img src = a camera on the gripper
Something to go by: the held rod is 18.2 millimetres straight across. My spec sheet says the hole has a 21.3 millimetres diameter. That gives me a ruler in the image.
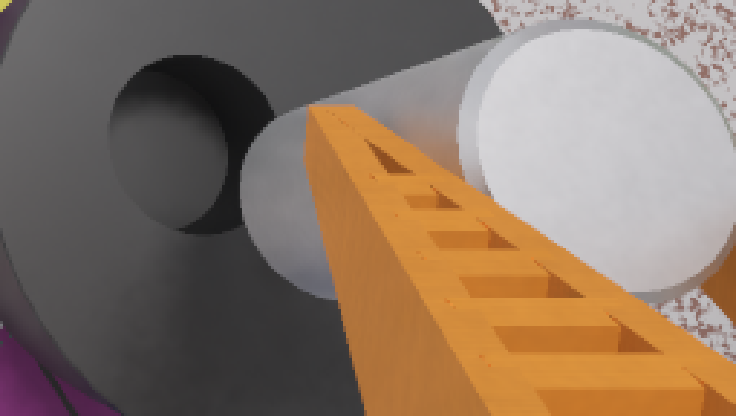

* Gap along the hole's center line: 33.3 mm
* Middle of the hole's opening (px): (195, 143)
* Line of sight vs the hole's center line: 17.0°
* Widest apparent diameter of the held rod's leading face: 185 px
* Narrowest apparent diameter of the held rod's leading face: 160 px
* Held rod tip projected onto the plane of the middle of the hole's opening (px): (222, 203)
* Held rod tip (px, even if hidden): (331, 201)
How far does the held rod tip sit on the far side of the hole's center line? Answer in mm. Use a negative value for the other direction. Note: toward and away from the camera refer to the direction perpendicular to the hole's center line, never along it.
2.1
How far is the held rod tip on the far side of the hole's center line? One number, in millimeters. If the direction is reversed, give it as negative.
2.1
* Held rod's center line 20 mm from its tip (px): (419, 187)
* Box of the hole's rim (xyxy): [108, 54, 283, 235]
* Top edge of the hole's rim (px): (180, 54)
